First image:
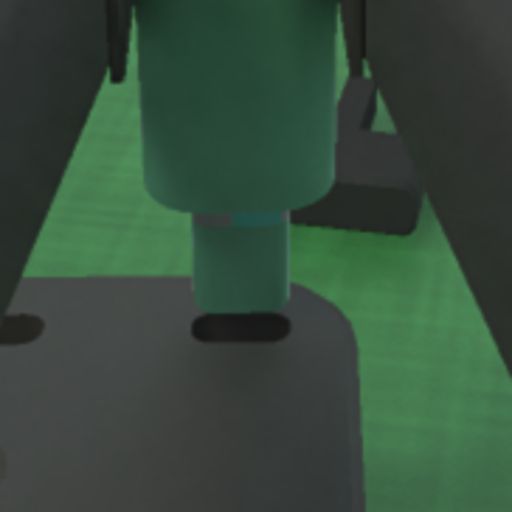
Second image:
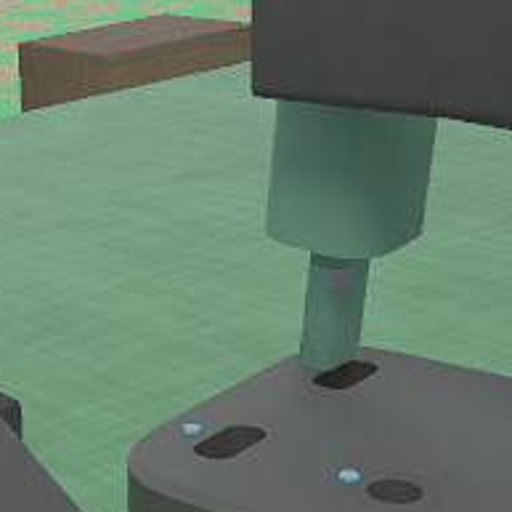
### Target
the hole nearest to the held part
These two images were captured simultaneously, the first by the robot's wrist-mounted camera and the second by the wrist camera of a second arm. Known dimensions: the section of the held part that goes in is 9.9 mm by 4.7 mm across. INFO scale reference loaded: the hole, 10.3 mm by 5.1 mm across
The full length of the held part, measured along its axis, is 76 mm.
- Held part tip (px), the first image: (241, 298)
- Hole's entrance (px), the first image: (241, 327)
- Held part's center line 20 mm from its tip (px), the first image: (238, 138)
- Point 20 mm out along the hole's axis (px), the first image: (238, 157)
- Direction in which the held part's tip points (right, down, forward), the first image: [-0.01, 0.90, 0.43]
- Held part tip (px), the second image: (328, 356)
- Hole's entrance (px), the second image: (345, 374)
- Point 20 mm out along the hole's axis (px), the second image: (349, 222)
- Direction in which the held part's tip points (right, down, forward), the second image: [0.01, 0.92, 0.39]
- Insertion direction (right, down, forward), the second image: [0.08, 0.94, 0.33]
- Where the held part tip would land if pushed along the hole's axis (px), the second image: (328, 370)
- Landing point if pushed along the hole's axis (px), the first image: (242, 312)
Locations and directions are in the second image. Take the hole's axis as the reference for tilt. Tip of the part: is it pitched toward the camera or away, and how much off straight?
Away, 2.5°
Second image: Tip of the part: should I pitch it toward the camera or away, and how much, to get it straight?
Toward, 2.5°
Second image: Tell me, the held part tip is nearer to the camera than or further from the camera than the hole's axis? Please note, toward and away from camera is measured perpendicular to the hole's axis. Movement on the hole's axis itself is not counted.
Further
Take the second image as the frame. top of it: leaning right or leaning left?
right
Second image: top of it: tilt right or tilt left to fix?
left
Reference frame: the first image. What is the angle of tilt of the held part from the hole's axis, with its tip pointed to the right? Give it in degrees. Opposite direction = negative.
0.0
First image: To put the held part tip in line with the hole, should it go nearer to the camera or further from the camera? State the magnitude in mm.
2.5 mm nearer
